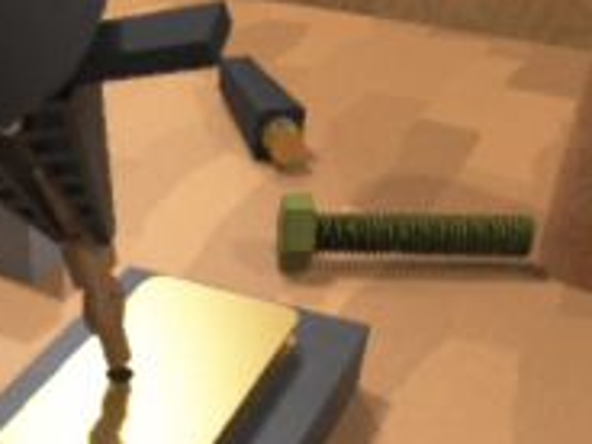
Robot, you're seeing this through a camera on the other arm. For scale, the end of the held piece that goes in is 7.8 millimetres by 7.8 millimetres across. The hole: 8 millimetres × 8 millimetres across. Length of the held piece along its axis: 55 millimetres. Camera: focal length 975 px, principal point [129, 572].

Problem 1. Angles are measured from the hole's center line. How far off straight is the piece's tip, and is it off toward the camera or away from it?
6°, toward the camera

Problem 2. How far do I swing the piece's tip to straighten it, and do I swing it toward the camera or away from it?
6°, away from the camera

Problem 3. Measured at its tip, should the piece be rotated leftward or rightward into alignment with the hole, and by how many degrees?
Leftward, 14°
